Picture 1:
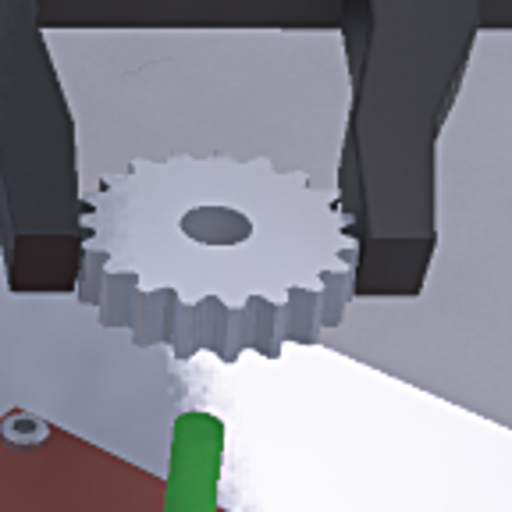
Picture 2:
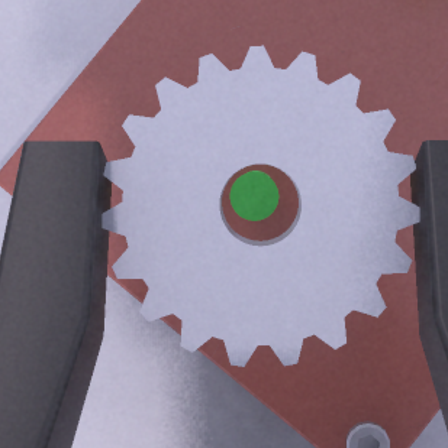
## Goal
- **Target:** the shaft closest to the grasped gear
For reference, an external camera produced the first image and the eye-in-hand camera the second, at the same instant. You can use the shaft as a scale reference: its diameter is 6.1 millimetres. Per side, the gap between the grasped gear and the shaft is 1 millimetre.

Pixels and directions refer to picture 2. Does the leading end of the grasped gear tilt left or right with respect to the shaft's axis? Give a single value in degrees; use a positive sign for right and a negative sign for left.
0

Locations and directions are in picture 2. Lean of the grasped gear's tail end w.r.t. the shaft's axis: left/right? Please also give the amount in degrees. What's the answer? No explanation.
0°

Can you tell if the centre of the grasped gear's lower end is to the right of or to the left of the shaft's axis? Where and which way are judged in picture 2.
right

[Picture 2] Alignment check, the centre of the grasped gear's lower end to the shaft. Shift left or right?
left
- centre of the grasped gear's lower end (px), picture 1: [210, 279]
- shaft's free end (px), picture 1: [199, 427]
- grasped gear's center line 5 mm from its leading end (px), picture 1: [214, 244]
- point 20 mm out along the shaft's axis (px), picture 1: [215, 291]
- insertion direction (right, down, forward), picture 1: [0.04, 0.82, 0.58]
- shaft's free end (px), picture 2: [254, 196]
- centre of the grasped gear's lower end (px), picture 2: [260, 202]
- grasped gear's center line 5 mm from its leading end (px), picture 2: [260, 203]
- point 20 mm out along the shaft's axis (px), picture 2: [253, 201]
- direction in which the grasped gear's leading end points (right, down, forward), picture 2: [0.01, 0.09, 1.00]
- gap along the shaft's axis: 22 mm
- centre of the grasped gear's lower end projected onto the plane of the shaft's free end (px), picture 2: [260, 196]
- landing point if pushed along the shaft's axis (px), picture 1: [193, 426]
